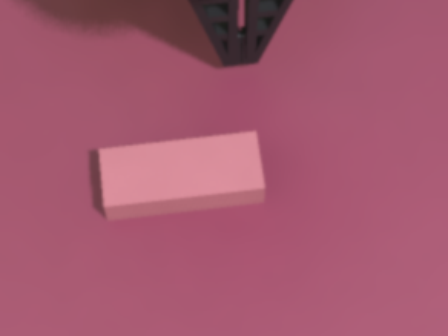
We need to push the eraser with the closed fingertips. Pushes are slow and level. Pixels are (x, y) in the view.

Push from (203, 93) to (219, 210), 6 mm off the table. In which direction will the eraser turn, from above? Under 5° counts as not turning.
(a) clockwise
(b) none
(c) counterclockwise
a

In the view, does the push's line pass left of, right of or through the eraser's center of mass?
Right of it

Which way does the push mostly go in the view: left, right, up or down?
down
